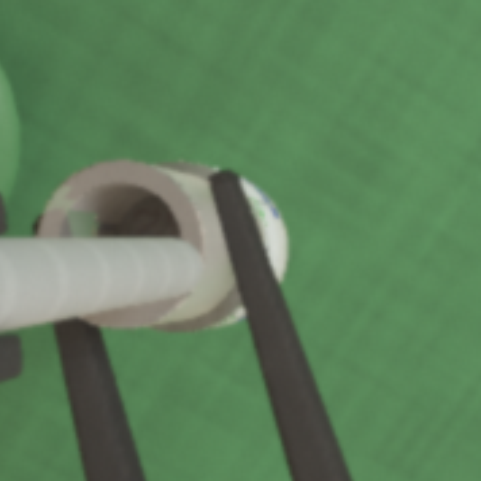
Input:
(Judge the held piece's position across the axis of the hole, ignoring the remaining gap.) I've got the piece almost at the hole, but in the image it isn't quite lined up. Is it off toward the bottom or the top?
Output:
bottom
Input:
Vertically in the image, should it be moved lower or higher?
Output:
Higher
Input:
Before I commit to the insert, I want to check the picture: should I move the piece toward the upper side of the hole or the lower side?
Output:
Move it toward the upper side in the picture.
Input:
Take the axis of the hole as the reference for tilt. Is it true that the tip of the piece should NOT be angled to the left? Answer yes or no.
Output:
yes
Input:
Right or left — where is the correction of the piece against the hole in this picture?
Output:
Left
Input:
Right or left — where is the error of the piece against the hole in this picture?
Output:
Right
